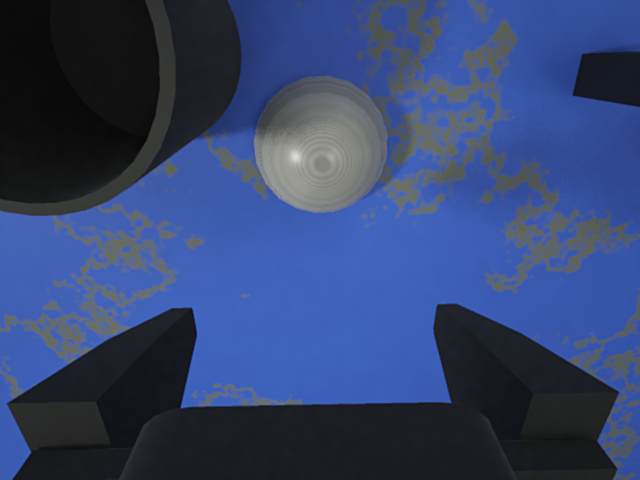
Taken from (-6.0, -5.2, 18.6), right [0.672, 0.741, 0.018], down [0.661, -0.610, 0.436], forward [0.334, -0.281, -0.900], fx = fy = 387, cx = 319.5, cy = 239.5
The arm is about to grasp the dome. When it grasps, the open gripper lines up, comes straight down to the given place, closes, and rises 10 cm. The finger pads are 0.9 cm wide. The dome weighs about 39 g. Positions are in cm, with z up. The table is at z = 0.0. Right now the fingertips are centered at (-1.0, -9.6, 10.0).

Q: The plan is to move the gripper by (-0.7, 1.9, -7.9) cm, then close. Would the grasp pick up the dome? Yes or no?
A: No

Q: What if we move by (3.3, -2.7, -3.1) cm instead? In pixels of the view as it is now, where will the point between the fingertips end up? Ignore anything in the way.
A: (321, 358)

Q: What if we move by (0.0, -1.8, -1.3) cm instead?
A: (273, 325)

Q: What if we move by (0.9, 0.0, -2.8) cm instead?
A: (331, 284)

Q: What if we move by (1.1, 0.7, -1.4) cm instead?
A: (355, 299)
